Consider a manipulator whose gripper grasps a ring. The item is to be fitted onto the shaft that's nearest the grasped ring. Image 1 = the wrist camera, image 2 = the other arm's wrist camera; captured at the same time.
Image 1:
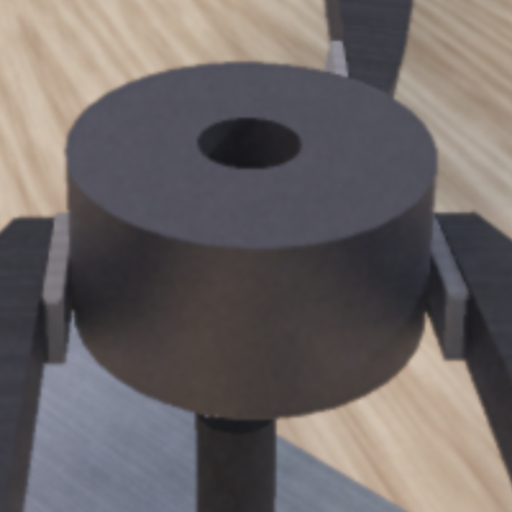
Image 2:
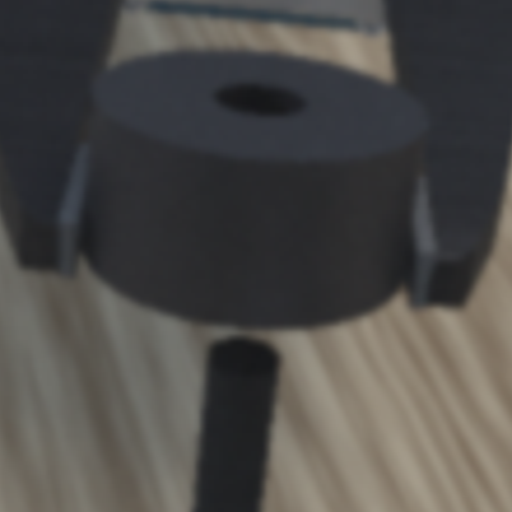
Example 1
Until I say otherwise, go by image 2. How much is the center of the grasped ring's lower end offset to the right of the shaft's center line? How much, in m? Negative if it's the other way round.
-0.0010
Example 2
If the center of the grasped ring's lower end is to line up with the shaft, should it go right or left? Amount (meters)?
0.0010 m right
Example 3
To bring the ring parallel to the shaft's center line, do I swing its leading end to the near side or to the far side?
Far side
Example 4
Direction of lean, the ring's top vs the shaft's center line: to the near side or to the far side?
Far side
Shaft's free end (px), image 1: [235, 408]
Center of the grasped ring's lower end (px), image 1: [247, 301]
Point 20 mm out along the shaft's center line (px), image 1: [235, 203]
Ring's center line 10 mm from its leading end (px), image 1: [248, 202]
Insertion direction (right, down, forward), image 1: [0.02, 0.96, 0.29]
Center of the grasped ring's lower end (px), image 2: [244, 259]
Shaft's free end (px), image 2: [243, 356]
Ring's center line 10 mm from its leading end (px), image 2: [254, 158]
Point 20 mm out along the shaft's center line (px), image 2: [264, 171]
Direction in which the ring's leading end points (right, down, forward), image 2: [-0.10, 0.90, 0.41]
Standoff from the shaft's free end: 0.0107 m
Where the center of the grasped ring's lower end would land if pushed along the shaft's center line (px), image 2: [233, 354]
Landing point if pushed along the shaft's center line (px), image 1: [246, 409]
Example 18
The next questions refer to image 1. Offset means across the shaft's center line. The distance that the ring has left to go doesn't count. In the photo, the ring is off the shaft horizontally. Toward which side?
The right side
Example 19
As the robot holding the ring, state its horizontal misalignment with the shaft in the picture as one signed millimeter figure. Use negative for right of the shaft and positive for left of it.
-1.0 mm
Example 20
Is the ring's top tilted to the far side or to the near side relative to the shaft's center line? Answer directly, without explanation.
Near side
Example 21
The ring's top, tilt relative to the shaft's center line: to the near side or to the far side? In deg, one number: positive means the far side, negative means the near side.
-6
